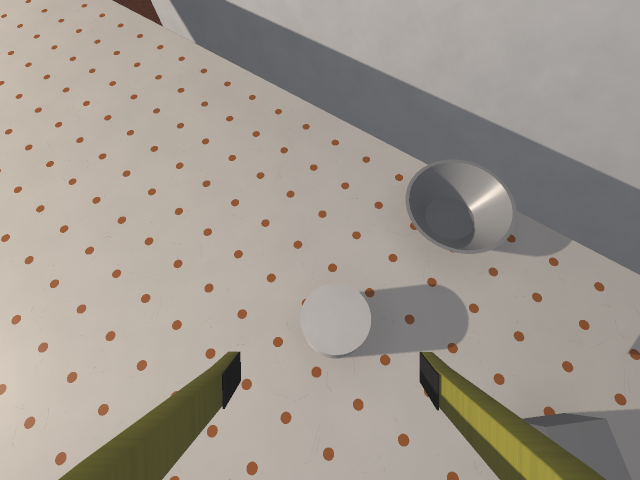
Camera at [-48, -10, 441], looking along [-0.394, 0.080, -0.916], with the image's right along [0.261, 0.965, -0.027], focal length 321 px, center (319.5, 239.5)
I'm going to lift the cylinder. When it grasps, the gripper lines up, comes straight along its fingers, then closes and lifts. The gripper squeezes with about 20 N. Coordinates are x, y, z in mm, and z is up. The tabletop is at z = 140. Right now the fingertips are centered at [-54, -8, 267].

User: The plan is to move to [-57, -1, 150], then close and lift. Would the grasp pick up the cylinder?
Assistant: No
